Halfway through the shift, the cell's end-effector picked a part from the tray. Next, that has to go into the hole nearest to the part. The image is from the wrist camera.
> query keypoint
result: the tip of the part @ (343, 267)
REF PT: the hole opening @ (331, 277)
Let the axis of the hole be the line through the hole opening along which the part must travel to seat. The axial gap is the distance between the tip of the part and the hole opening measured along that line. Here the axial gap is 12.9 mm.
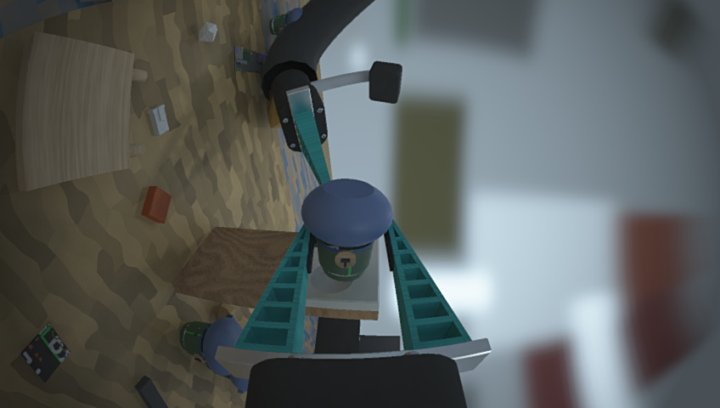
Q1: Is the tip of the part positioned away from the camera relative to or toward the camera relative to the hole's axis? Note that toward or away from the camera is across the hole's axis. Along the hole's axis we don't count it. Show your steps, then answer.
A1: Tip at (343, 267), hole at (331, 277)
Gap along the axis ≈ 12.9 mm
Pushed straight in, it lands at (344, 283)
Its miss has a component of 6.5 px toward the camera
Scale that way ≈ 1.14 px/mm
Offset = 6.5 / 1.14 = 5.7 mm
=> toward
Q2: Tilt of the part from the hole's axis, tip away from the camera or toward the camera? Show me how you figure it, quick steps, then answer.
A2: Tip at (343, 267)
50 mm back along its center line: (348, 187)
If it were straight, that would be at (340, 190)
The difference has a component of 2.7 px away from the camera
At about 0.93 px/mm, that's 2.7 / 0.93 = 2.9 mm
Its back end leans asin(2.9 / 50) = 3° that way, so its tip points toward the camera
=> toward
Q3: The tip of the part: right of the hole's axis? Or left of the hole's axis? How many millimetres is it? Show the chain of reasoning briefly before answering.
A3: Tip at (343, 267), hole at (331, 277)
Gap along the axis ≈ 12.9 mm
Pushed straight in, it lands at (344, 283)
Its miss has a component of 12.0 px right
Scale that way ≈ 1.61 px/mm
Offset = 12.0 / 1.61 = 7.5 mm
=> right, 7.5 mm
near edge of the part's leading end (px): (345, 281)
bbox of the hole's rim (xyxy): [310, 262, 353, 293]
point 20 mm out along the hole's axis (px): (329, 253)
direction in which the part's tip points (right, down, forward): [-0.08, 0.90, 0.43]
